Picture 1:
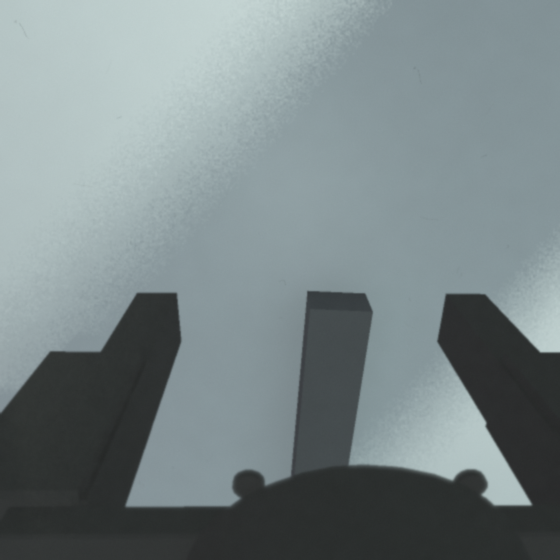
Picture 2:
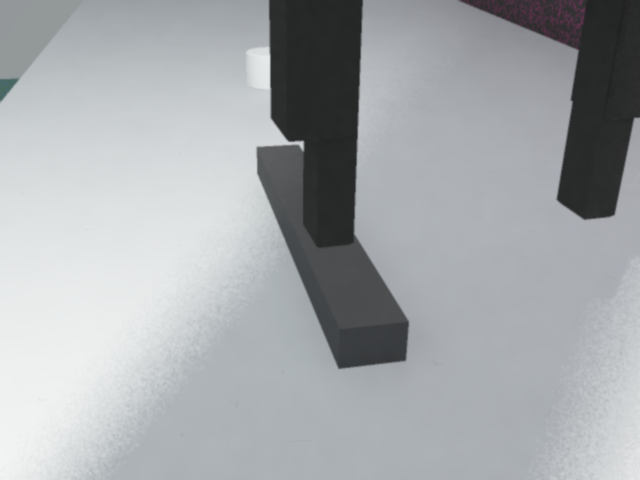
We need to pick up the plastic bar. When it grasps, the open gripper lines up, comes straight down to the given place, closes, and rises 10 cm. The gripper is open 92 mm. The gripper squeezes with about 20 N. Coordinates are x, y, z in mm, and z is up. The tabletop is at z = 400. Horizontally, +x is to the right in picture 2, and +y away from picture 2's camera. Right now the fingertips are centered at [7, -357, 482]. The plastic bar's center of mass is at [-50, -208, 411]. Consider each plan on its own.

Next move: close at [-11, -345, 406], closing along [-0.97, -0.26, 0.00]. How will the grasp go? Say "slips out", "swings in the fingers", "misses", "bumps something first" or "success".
misses

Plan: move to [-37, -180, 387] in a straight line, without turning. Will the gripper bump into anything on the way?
Yes

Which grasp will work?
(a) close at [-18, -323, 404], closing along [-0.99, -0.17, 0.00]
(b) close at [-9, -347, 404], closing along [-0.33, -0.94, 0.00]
(a)
